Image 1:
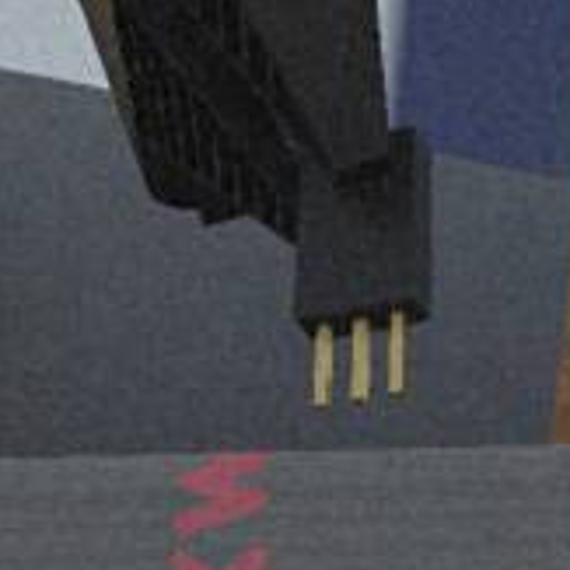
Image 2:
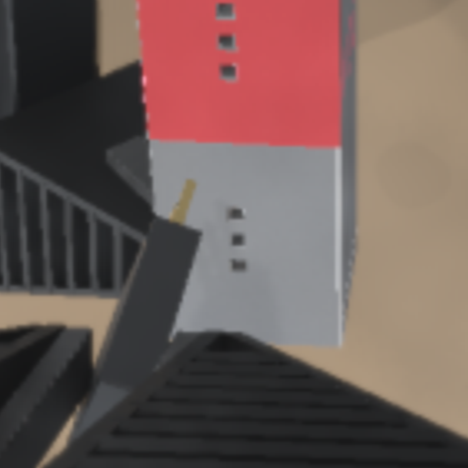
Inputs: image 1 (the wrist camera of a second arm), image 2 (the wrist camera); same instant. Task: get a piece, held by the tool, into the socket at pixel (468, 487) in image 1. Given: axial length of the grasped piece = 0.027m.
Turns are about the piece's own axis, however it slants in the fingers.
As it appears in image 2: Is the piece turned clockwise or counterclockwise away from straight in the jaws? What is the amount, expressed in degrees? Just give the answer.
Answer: Clockwise, 23°
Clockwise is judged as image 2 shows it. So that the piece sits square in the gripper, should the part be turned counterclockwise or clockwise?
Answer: Counterclockwise
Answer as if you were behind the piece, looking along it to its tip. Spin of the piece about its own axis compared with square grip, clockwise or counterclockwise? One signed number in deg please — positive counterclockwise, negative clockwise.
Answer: -23
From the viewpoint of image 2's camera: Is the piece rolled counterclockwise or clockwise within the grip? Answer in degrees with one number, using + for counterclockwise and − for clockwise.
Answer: -23
